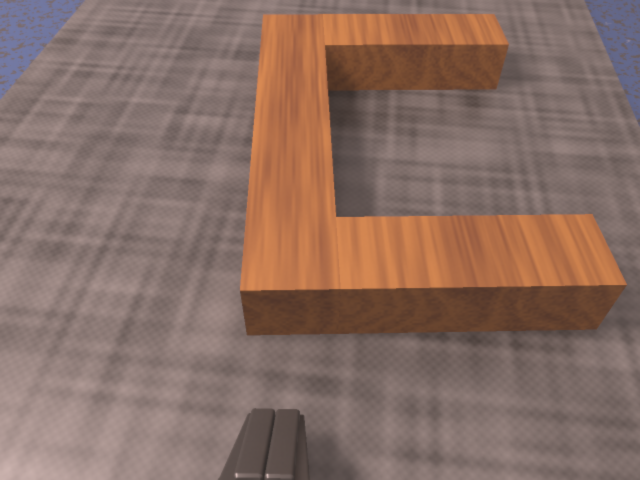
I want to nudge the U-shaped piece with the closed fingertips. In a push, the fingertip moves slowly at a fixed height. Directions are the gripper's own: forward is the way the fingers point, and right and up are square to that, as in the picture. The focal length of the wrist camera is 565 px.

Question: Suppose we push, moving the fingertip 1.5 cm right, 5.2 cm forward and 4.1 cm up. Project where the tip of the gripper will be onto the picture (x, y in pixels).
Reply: [338, 233]

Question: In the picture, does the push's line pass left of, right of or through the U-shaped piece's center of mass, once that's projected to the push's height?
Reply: Through it

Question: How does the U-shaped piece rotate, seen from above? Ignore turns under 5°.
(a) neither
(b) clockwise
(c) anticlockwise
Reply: a
